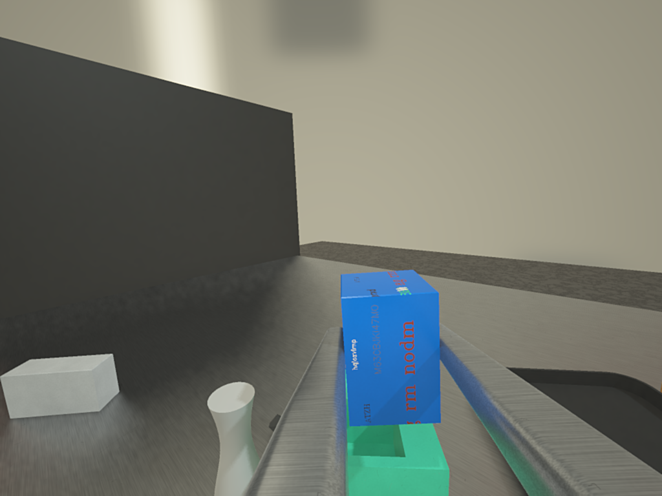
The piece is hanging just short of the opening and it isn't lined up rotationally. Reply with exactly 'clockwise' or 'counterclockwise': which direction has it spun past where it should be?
counterclockwise

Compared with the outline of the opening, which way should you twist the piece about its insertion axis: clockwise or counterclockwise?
Twist it clockwise.

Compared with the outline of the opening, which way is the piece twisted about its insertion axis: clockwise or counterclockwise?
It's twisted counterclockwise.

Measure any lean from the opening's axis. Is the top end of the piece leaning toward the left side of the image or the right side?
Left side

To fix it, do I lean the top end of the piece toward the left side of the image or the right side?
Right side

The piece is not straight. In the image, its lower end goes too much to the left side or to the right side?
right

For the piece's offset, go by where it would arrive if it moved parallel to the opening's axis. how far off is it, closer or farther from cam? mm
closer, 10.0 mm

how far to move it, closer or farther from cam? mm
farther, 10.0 mm

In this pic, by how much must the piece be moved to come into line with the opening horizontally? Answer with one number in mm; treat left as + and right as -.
+12.6 mm
